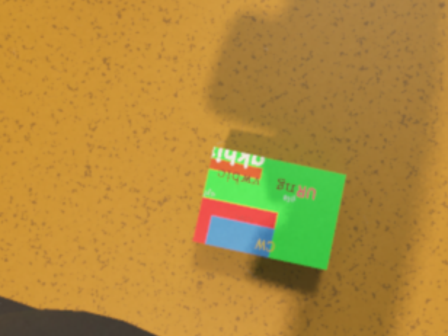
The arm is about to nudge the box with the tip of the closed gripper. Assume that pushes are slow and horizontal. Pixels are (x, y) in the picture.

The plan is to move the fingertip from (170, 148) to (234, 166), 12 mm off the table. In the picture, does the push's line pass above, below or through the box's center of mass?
Above it

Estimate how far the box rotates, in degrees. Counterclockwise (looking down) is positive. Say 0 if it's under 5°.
-10
